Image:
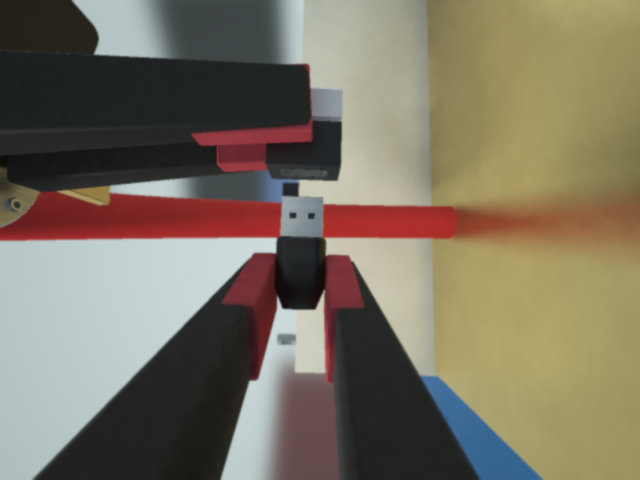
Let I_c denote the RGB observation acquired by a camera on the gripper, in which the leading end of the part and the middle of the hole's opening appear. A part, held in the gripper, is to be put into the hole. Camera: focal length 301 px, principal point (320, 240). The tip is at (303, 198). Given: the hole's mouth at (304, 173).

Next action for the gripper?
It's lined up and straight, so slide it straight in.
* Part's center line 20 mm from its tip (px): (300, 266)
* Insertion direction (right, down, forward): [0.03, -0.99, 0.12]
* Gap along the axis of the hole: 8 mm
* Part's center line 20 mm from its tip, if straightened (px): (300, 266)
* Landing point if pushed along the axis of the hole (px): (304, 173)
